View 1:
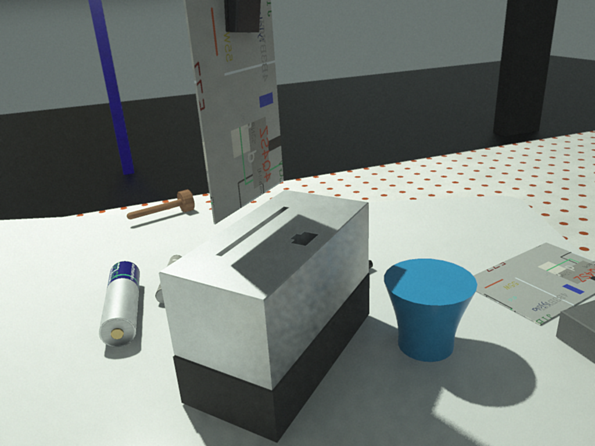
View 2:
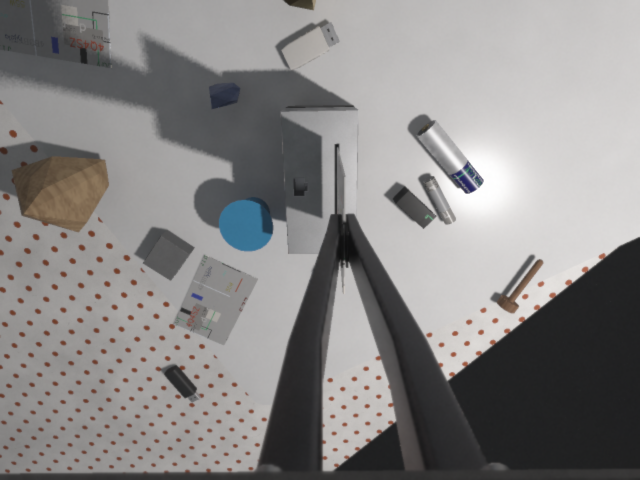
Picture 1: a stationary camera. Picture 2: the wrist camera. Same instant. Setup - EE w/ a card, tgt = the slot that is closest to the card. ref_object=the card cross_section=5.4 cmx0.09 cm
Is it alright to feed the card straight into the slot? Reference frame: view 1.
Yes. It's lined up and straight, so push it straight in.
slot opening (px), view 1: (255, 229)
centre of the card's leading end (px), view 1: (251, 201)
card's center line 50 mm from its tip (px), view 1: (240, 86)
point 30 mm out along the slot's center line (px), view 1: (249, 166)
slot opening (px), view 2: (336, 186)
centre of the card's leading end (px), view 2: (337, 190)
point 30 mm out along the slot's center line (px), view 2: (338, 198)
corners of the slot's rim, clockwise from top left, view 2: (334, 143), (339, 143), (339, 225), (334, 226)
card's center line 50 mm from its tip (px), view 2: (340, 213)
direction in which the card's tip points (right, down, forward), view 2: [0.01, -0.37, 0.93]
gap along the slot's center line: 14 mm
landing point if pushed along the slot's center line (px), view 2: (336, 185)
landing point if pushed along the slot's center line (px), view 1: (254, 229)
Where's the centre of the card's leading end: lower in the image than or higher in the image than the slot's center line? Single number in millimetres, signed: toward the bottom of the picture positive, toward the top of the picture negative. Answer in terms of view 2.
-1
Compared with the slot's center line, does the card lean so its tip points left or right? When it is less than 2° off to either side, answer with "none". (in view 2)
none
